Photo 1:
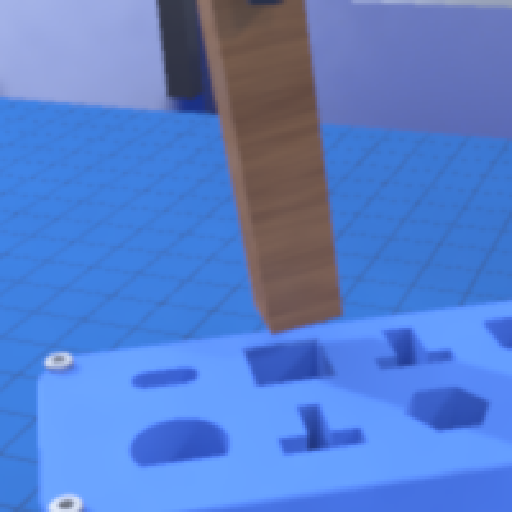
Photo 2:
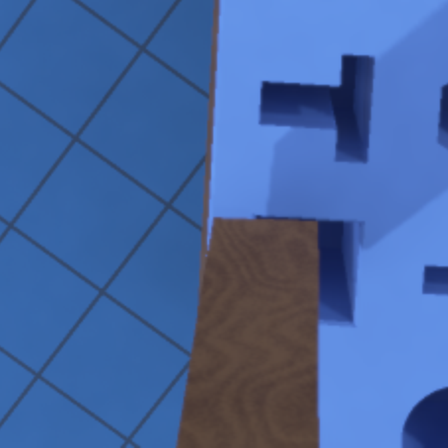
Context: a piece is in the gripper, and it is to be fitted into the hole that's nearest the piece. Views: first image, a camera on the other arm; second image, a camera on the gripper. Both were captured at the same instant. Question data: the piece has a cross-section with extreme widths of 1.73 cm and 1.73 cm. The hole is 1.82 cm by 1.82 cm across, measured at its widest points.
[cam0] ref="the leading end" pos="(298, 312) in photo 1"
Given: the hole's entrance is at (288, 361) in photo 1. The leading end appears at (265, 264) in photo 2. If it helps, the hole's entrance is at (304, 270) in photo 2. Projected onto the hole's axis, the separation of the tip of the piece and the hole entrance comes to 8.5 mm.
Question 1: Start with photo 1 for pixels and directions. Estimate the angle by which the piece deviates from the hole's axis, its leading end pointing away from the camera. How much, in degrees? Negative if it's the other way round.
-1
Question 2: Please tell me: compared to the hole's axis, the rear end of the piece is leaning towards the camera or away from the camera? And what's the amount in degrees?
away, 1°
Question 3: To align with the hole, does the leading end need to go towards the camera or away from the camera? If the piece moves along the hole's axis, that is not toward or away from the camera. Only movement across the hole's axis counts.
towards
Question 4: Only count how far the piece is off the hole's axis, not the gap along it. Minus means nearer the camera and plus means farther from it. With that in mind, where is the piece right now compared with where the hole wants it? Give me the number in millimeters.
+7.8 mm
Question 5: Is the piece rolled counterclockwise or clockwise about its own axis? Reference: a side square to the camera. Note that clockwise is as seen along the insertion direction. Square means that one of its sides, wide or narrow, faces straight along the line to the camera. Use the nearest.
counterclockwise
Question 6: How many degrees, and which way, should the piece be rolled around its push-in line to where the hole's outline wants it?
3° clockwise.
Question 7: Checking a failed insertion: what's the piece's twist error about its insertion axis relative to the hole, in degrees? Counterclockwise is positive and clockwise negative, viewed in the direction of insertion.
3°
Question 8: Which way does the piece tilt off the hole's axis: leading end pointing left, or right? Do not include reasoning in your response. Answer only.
right
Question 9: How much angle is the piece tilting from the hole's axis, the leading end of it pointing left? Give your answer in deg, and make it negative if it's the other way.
-7
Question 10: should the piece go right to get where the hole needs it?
no
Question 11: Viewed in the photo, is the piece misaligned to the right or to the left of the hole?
Right
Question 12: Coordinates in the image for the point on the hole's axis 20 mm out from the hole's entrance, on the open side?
(285, 279)
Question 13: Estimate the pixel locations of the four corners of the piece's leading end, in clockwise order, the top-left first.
(257, 308), (321, 291), (341, 317), (273, 335)
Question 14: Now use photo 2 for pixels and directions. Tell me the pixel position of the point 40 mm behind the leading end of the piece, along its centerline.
(254, 416)
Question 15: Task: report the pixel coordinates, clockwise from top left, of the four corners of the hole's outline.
(255, 216), (361, 224), (354, 324), (249, 315)
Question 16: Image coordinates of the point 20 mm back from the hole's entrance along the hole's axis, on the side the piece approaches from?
(309, 322)
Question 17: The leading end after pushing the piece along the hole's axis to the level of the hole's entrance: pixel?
(265, 244)
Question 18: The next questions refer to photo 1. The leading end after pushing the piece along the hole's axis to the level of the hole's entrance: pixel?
(299, 345)
